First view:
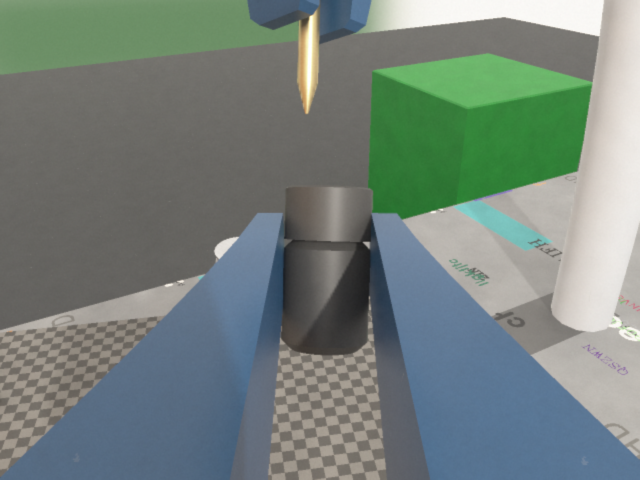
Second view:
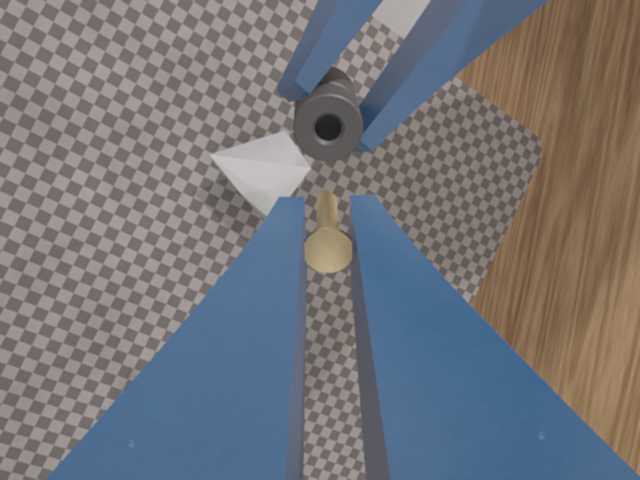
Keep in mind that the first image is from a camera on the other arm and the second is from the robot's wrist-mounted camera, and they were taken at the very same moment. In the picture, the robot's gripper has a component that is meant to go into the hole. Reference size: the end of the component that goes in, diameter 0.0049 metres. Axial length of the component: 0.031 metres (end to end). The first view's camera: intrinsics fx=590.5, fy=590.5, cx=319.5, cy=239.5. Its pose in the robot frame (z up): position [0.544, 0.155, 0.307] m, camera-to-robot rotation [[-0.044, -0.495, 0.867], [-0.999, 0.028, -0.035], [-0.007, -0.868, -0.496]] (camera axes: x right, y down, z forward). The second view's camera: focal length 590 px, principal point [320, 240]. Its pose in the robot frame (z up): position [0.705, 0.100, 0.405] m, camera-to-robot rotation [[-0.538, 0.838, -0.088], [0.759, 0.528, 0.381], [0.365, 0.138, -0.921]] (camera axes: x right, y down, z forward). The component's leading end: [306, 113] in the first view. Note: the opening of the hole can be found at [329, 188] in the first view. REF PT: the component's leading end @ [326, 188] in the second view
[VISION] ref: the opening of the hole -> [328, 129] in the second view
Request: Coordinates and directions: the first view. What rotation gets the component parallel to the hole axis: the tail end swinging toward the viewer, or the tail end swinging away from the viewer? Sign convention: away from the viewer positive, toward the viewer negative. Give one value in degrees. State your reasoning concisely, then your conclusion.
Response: Leading end at [306, 113]
20 mm back along its center line: [309, 29]
If it were straight, that would be at [309, 28]
The difference has a component of 0.6 px away from the viewer
At about 1.44 px/mm, that's 0.6 / 1.44 = 0.4 mm
Its tail end leans asin(0.4 / 20) = 1° that way, so its leading end points toward the viewer
Answer: -1
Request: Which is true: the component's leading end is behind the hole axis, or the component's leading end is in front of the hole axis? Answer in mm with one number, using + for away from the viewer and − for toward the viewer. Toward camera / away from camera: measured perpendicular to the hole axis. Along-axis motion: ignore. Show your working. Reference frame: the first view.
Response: The first view: leading end at [306, 113], hole at [329, 188]
The second view: leading end at [326, 188], hole at [328, 129]
Let g be the gap along the axis, d the offset away from the first view's camera, and s the offset to the right in the first view
s ≈ -5.8 mm
In the first view it looks 17.3 mm out along the axis: 1.0 g - 0.07 d = 17.3
In the second view it looks -1.9 mm across the axis (right is positive): -0.74 d - 0.68 s = -1.9
Solving: g = 17.9 mm, d = 7.9 mm
Answer: +7.9
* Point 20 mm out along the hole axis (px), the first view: [332, 98]
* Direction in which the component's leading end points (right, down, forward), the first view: [-0.03, 1.00, 0.00]
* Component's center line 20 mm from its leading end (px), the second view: [327, 225]
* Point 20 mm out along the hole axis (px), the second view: [330, 155]
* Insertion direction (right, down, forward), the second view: [-0.02, -0.49, 0.87]
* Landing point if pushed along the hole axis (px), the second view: [324, 162]
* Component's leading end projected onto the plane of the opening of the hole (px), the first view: [304, 189]
